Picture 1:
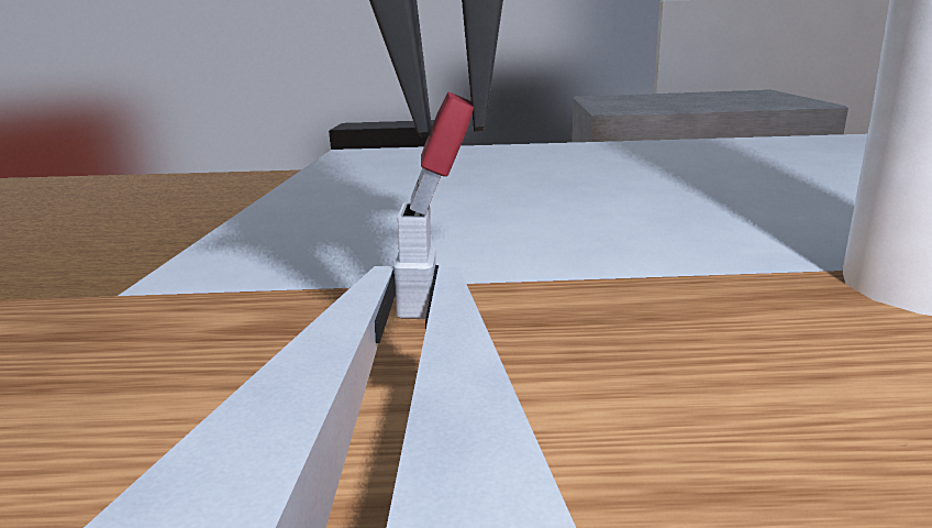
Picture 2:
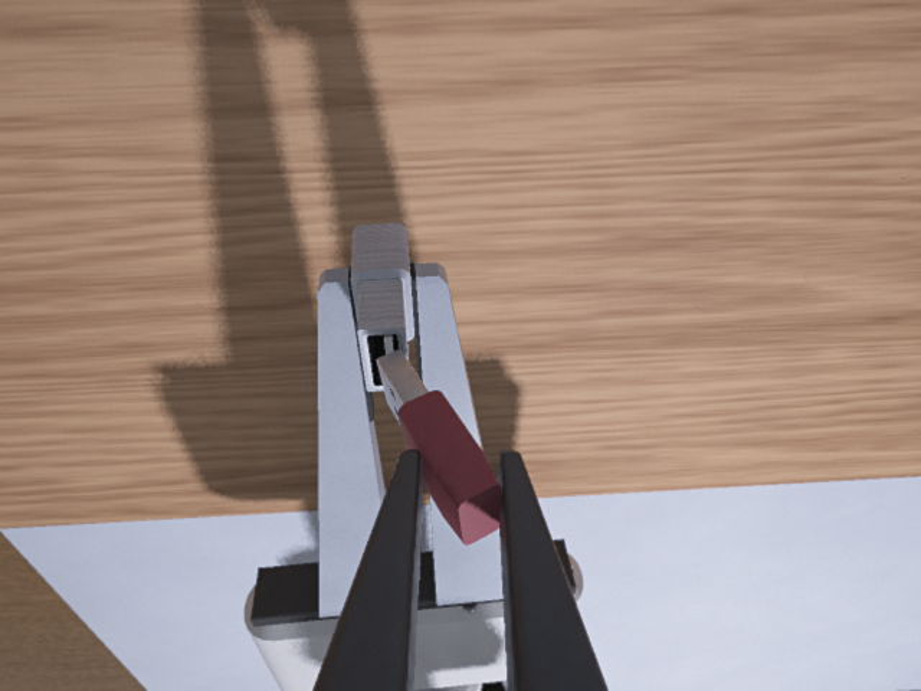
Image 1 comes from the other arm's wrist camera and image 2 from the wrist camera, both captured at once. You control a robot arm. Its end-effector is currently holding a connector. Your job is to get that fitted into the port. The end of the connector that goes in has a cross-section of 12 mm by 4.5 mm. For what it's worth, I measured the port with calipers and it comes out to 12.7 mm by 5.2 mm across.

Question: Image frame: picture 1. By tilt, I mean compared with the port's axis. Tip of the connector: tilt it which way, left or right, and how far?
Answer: 23° to the right

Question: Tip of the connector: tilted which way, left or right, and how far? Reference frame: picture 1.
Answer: 23° to the left

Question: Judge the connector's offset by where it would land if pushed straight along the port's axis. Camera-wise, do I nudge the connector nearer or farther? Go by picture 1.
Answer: farther

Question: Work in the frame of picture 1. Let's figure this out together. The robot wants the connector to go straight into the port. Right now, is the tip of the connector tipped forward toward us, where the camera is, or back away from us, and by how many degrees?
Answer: Back away from us, 2 degrees.

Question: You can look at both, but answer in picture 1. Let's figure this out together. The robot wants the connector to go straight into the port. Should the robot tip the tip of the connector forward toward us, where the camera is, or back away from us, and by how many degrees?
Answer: Forward toward us, 2 degrees.

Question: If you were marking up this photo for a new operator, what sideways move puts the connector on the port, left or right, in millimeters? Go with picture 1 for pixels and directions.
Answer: Left, 1.0 mm

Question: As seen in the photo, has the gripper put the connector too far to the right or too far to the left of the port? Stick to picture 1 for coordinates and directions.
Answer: It has put it too far to the right.

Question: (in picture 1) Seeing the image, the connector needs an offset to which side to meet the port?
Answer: The left
